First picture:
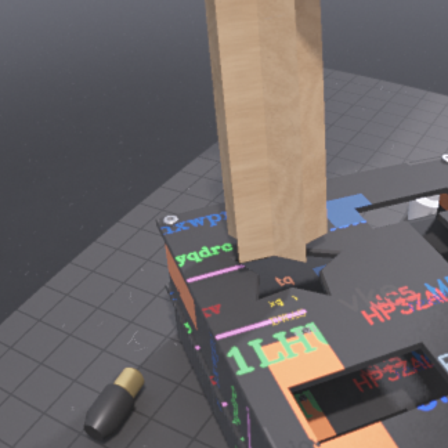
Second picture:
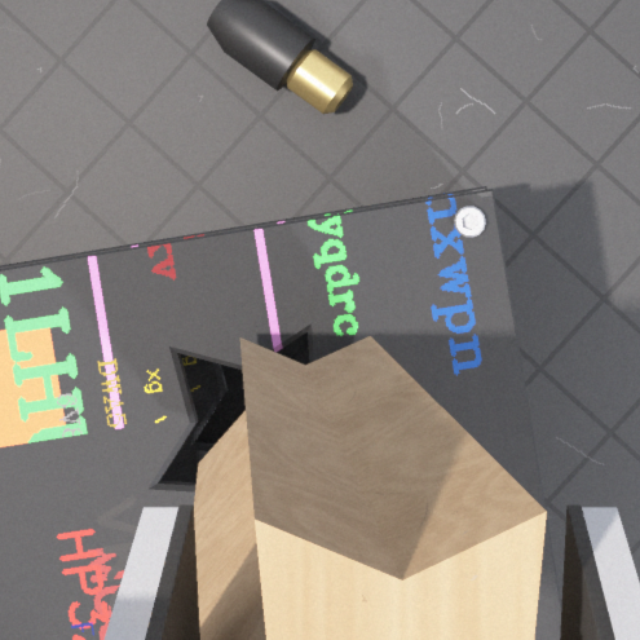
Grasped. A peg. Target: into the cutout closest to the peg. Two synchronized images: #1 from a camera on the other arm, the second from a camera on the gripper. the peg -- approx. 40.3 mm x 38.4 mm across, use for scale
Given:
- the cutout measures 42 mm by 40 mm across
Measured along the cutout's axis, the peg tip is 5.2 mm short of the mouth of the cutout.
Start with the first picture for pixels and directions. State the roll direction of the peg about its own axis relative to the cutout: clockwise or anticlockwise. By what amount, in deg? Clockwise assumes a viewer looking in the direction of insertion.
clockwise, 9 degrees

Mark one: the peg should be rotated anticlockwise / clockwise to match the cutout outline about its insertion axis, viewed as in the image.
anticlockwise

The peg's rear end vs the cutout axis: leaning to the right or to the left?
left

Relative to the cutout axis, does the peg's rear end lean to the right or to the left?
left

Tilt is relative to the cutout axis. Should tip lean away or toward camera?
away

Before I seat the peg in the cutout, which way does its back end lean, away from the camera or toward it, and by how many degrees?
Away from the camera, by 8 degrees.

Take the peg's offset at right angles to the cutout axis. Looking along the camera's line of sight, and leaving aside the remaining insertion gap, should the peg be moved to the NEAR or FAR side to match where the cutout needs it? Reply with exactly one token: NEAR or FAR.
NEAR

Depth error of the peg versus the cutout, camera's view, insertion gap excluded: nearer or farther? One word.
farther

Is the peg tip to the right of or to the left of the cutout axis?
left

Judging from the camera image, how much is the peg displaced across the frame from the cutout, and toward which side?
4.9 mm toward the left

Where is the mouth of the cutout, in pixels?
(288,265)

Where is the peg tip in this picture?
(276,240)

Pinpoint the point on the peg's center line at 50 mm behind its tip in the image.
(268,120)

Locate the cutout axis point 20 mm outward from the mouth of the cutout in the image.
(289,223)

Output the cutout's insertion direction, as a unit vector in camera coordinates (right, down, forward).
[0.01, 0.71, 0.70]

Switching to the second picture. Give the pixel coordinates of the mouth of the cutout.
(256,433)

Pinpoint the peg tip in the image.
(305,426)

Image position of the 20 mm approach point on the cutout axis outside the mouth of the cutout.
(241,455)

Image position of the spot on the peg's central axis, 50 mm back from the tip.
(323,482)

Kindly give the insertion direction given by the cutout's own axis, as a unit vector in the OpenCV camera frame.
[0.05, 0.00, 1.00]

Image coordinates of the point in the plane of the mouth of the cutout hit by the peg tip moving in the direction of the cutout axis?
(308,421)

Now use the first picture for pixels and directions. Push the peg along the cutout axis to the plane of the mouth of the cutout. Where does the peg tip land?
(276,251)
